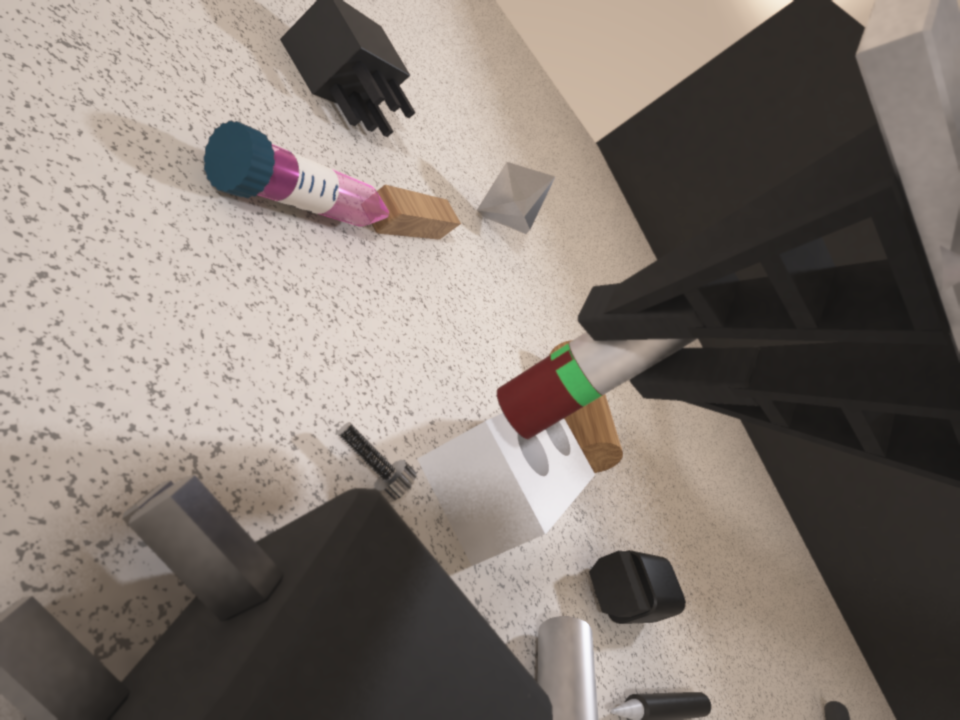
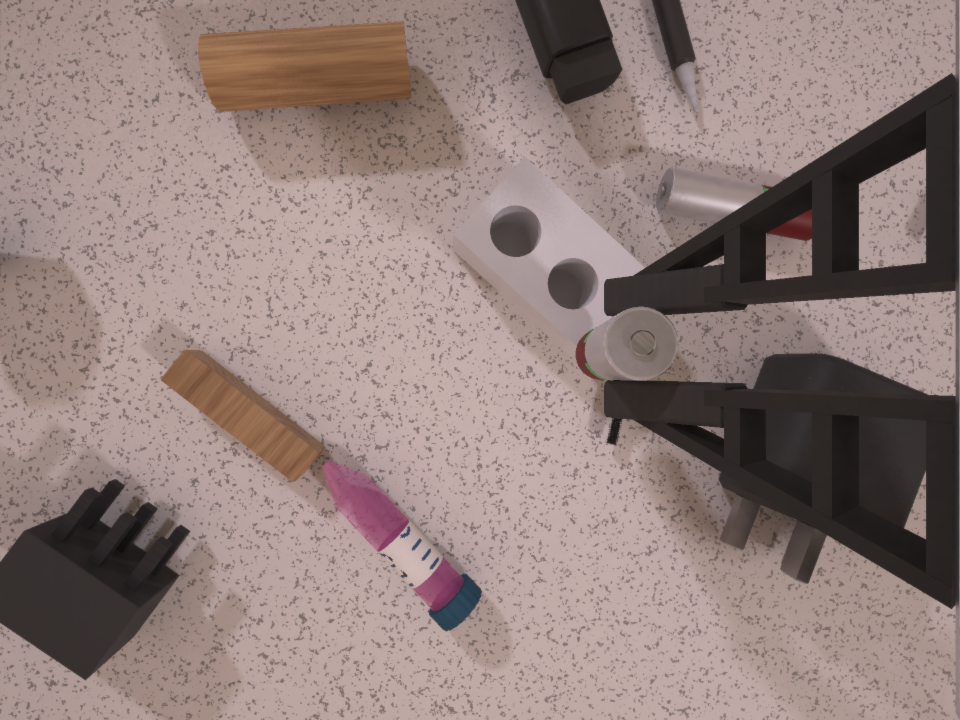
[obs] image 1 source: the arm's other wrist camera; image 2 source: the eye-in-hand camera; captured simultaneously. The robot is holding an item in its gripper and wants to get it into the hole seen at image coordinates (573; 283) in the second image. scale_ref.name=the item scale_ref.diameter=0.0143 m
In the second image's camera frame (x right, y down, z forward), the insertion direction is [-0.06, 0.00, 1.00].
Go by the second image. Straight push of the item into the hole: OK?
No. Swing the item's tail end 7 deg to the right, pivoting on its tip. Shift the item 6.2 mm to the left and 20.4 mm toward the top of the picture. Then push it straight in.
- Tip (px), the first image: (512, 413)
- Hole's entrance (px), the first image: (533, 450)
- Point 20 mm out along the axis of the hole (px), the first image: (597, 418)
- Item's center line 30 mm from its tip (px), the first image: (621, 346)
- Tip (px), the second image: (601, 354)
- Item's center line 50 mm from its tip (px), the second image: (641, 343)
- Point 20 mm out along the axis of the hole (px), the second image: (590, 273)
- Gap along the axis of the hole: 7.6 mm
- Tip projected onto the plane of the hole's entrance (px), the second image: (594, 354)
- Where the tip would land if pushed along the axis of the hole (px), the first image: (487, 427)

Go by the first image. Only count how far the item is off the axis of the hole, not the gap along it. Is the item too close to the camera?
Yes.

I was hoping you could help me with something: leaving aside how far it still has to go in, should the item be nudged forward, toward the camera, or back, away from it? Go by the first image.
back
